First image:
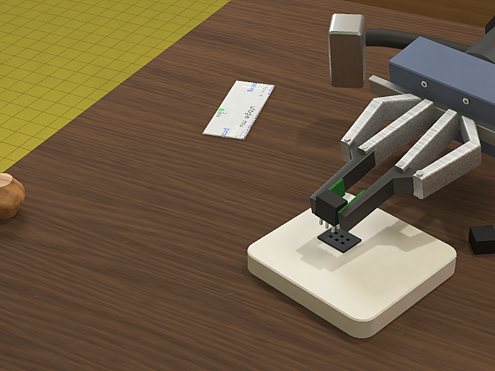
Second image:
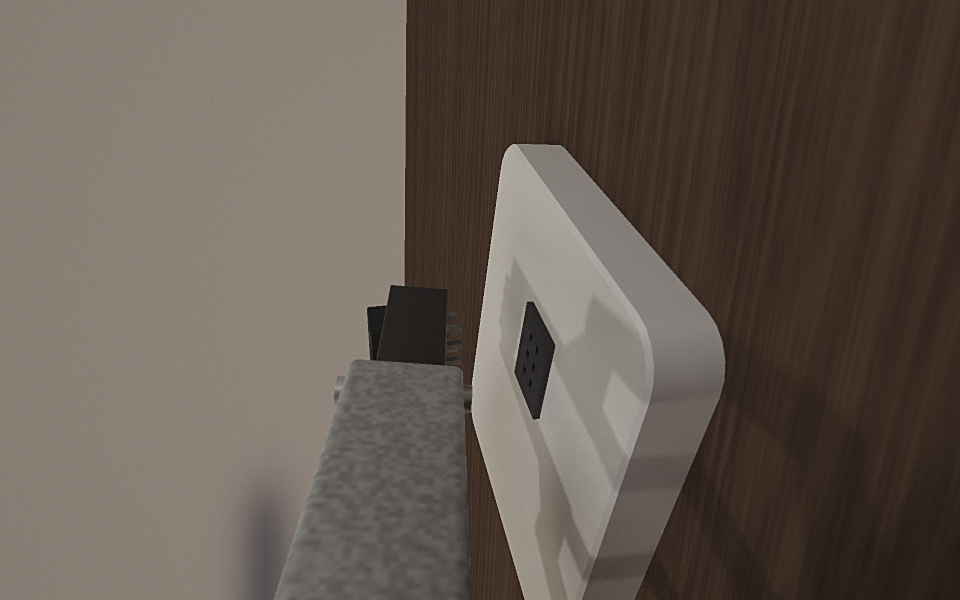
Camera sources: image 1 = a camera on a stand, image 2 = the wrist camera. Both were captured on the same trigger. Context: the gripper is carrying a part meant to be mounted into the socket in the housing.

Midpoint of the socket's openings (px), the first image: (339, 237)
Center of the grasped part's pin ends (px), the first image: (329, 226)
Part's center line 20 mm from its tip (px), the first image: (331, 201)
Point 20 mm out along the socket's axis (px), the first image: (340, 212)
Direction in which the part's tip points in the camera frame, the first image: [-0.03, 0.80, 0.59]
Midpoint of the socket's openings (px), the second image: (529, 360)
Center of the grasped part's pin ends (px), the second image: (459, 338)
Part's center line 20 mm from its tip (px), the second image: (379, 346)
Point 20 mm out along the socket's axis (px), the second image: (449, 364)
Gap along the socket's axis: 15.4 mm
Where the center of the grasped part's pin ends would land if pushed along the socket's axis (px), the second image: (517, 335)
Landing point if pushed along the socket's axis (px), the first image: (328, 245)

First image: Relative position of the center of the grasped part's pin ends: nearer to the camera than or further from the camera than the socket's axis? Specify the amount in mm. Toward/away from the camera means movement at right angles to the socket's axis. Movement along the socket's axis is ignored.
Nearer, 8.6 mm

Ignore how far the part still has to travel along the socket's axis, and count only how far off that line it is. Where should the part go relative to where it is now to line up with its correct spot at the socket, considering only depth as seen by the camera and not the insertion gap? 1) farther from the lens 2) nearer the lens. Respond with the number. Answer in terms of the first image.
1

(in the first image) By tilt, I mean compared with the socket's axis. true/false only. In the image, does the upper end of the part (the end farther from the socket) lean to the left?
false

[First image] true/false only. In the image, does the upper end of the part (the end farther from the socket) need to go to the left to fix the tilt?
true

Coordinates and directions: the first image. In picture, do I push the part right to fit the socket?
Yes

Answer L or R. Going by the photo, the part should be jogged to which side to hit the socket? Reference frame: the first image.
R

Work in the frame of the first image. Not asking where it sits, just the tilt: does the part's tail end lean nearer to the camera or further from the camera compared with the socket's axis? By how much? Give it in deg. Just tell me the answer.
Nearer, 2°

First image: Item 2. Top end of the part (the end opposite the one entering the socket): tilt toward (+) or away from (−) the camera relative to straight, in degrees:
2°
